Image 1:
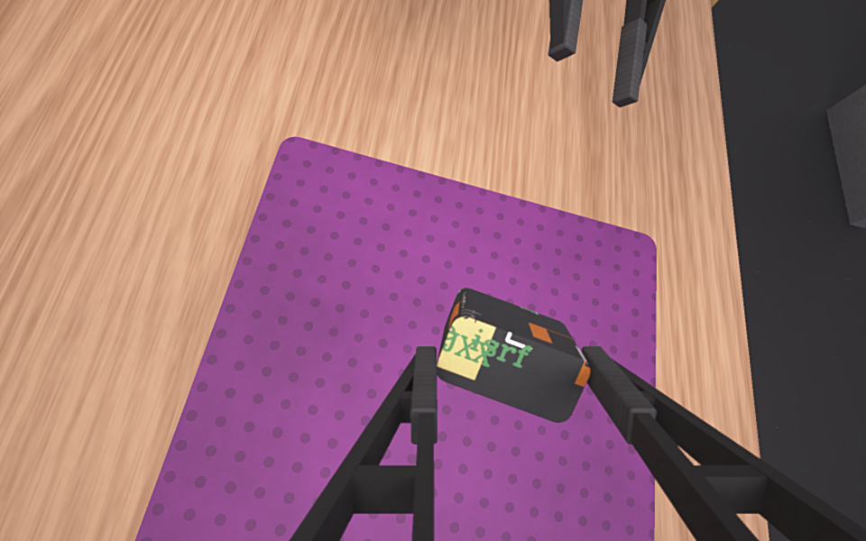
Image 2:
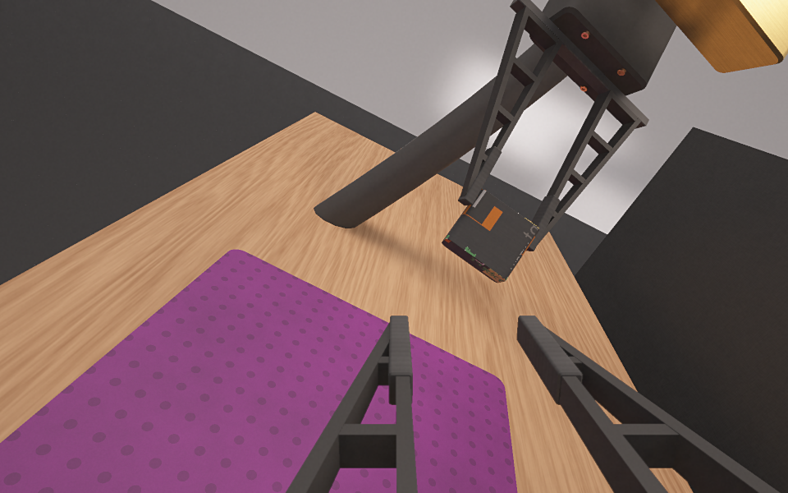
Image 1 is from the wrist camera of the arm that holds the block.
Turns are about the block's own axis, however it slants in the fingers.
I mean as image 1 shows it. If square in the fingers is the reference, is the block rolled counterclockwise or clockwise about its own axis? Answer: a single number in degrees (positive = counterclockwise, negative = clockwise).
-19

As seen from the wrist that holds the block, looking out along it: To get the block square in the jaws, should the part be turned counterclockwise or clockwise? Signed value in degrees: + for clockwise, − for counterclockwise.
-19

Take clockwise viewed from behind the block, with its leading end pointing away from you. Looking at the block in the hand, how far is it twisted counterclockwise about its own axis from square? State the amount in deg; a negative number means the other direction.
-19
